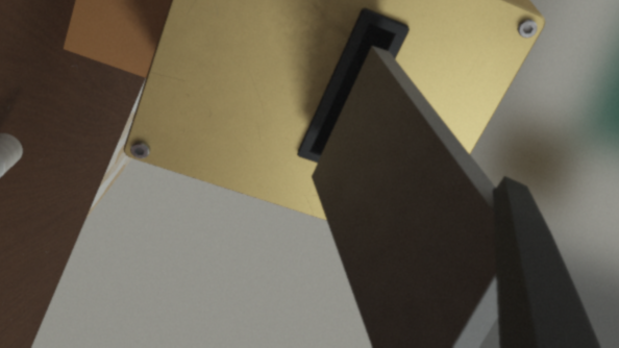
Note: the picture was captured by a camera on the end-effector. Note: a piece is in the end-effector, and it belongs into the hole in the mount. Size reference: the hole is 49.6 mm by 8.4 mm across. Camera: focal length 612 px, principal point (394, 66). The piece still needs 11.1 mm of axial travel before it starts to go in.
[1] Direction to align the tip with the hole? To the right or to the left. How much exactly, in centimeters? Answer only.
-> 0.05 cm right
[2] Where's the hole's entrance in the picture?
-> (350, 95)
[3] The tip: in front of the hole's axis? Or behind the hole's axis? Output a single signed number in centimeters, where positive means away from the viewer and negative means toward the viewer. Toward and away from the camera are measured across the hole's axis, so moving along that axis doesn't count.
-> 0.13
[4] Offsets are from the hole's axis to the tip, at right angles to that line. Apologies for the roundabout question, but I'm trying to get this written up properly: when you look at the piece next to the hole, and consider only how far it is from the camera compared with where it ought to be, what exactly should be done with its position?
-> Move it closer to the camera
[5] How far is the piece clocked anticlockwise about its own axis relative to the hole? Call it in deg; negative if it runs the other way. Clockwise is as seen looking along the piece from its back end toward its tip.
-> -1.4
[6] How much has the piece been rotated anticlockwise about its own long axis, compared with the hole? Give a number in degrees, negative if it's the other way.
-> -1.4
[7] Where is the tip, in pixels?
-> (349, 115)
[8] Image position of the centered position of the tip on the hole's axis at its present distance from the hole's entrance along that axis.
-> (350, 111)
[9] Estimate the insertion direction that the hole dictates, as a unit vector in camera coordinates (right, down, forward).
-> [-0.06, -0.42, 0.91]
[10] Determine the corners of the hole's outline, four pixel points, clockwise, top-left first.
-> (369, 24), (394, 34), (334, 159), (311, 151)
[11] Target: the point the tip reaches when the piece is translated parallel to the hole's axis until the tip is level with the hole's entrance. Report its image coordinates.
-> (349, 98)
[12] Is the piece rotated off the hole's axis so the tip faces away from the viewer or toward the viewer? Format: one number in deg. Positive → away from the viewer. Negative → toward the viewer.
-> -0.9
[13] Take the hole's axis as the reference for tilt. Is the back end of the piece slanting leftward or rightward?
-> It slants rightward.
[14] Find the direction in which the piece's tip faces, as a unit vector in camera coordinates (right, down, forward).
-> [-0.32, -0.42, 0.85]
